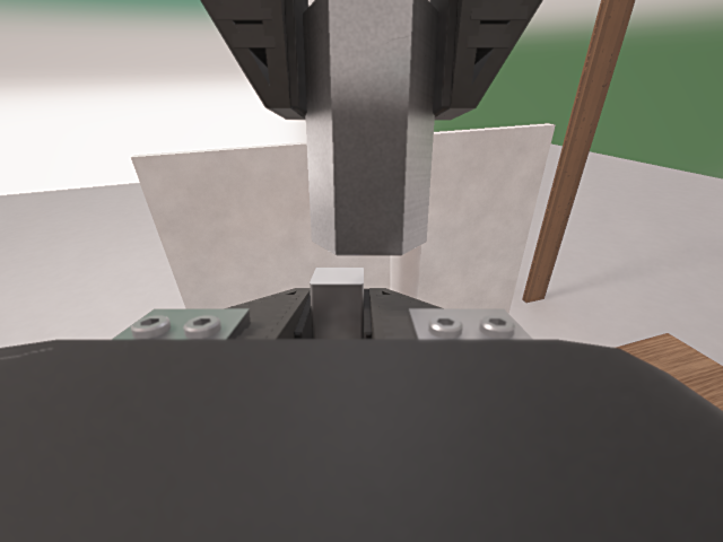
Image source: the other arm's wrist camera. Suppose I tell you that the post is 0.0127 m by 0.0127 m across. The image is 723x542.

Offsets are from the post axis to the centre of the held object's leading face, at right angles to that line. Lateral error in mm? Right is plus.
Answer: 7 mm

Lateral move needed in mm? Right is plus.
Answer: -7 mm

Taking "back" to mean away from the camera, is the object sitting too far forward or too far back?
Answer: too far forward
